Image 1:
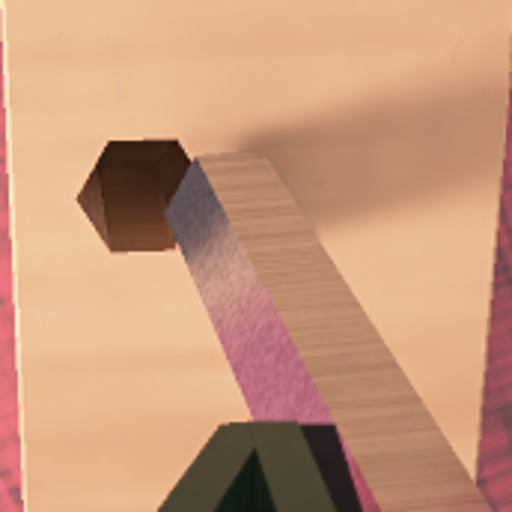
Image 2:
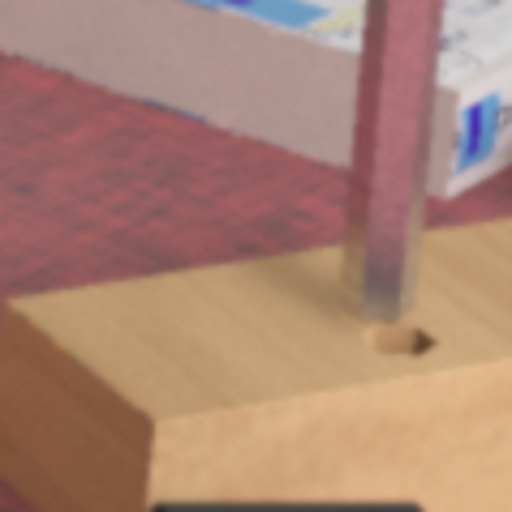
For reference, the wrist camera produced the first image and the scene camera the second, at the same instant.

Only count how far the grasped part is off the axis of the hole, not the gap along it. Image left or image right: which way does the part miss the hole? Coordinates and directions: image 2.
Image left

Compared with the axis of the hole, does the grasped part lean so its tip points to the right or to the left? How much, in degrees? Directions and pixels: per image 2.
2 degrees right

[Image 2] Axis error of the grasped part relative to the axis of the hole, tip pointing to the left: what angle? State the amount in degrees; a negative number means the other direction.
-2

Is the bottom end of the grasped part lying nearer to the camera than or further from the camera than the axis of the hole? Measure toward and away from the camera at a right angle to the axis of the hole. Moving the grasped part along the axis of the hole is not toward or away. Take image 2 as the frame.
further

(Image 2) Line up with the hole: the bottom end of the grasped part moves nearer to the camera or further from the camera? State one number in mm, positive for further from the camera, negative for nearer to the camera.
-6

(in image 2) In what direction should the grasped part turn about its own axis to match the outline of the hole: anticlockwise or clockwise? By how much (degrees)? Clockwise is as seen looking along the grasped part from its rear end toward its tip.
2 degrees clockwise

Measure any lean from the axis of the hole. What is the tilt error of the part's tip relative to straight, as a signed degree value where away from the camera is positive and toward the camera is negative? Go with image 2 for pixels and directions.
-3°
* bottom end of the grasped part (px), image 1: [228, 205]
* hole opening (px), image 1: [143, 196]
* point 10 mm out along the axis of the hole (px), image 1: [153, 243]
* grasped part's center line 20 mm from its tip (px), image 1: [283, 308]
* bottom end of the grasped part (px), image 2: [375, 309]
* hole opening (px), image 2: [398, 339]
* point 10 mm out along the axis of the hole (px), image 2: [407, 270]
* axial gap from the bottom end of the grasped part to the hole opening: 1 mm
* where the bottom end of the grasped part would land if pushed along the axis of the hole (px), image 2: [374, 318]
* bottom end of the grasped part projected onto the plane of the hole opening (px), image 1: [226, 199]

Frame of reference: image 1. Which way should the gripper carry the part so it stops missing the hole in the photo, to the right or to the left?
It should carry it to the left.

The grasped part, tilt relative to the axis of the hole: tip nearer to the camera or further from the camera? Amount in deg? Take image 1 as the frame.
1 degree nearer
